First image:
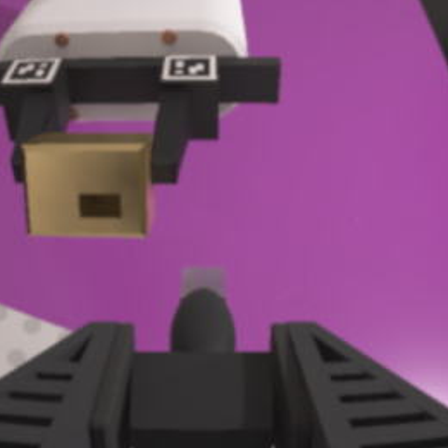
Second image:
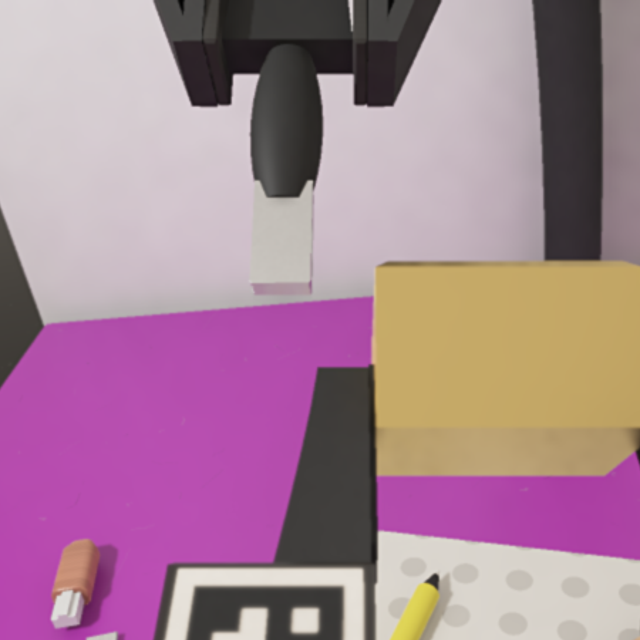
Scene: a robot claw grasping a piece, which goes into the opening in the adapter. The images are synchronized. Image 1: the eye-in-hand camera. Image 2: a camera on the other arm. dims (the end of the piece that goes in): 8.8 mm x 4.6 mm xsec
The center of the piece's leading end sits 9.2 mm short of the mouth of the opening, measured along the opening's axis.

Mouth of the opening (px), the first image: (99,206)
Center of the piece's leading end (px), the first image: (203,276)
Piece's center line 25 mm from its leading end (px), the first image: (202,326)
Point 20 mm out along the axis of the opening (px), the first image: (82,232)
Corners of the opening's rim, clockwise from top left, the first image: (77,193), (120,193), (121,218), (79,218)
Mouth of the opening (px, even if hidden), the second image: (458,308)
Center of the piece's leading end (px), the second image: (281,289)
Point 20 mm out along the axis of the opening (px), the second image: (451,174)
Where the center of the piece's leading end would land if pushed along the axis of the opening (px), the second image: (279,347)
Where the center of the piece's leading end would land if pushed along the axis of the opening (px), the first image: (203,261)
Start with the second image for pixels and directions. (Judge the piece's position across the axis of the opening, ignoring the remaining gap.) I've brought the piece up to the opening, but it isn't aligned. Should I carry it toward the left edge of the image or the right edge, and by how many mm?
The right edge, 24.1 mm
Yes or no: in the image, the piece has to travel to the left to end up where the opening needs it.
No
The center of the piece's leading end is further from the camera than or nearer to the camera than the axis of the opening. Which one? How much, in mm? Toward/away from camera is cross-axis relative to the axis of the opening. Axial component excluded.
13.4 mm further
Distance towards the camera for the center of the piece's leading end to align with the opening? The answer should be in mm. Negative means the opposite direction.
13.4
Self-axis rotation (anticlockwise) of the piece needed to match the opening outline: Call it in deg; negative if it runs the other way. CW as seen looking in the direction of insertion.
0
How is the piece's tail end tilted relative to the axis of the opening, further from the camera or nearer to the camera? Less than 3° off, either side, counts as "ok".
ok
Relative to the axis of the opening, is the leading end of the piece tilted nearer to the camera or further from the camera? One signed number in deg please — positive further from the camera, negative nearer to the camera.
0
